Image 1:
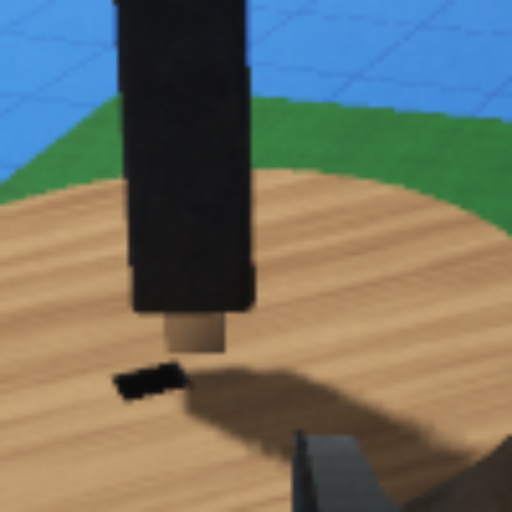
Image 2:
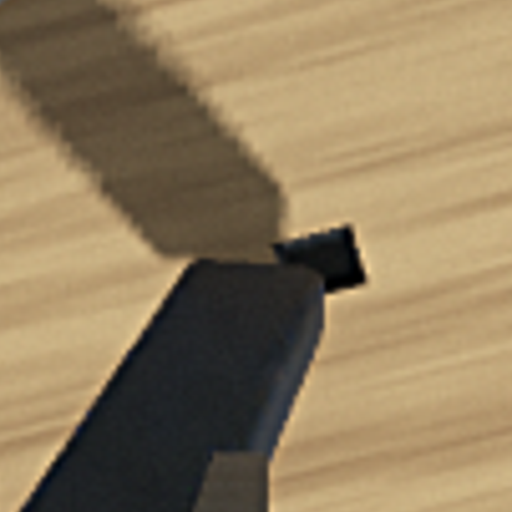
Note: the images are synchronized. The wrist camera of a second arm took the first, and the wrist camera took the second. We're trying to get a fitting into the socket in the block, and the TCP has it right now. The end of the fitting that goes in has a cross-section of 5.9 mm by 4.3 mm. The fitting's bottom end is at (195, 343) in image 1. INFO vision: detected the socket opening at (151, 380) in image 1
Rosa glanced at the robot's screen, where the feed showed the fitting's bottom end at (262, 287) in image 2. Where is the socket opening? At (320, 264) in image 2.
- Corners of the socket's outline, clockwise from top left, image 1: (112, 376), (175, 361), (190, 384), (126, 400)
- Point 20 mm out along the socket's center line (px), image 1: (128, 202)
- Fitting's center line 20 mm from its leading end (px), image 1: (188, 160)
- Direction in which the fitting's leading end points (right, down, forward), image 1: [0.04, 0.89, 0.45]
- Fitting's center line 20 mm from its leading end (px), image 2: (222, 360)
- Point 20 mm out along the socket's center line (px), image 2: (303, 331)
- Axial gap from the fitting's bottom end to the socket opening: 3.1 mm
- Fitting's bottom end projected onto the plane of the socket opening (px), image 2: (265, 277)
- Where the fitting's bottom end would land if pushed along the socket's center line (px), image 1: (198, 370)
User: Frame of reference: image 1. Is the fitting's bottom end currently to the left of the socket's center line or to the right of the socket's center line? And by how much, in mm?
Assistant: Right, 4.9 mm
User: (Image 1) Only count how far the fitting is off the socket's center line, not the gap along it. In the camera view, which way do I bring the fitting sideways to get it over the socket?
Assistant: To the left
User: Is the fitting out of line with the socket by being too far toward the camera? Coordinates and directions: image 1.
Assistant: No
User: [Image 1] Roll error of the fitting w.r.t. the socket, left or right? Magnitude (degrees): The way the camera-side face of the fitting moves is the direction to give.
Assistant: Left, 18.6°
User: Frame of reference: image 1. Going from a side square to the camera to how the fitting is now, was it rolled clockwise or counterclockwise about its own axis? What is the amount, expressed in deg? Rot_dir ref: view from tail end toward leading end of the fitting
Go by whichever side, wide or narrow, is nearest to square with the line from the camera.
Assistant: Unclear from this view: probably between 37.0° clockwise and 4.0° counterclockwise. A closer look or another angle would help.
